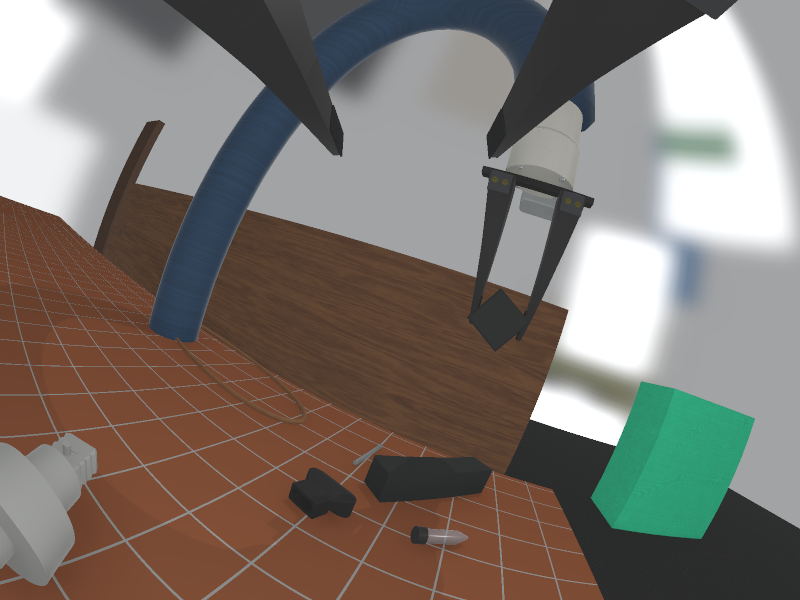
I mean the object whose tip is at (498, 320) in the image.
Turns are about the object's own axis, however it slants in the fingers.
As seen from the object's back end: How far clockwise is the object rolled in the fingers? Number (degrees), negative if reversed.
-31

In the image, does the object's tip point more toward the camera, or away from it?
Toward

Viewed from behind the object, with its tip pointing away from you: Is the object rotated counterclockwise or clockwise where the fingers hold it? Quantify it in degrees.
Counterclockwise, 31°

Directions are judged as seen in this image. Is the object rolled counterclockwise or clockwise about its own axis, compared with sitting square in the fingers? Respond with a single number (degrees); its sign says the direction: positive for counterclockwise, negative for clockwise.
-31

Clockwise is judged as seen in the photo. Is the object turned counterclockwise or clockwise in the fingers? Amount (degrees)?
Clockwise, 31°
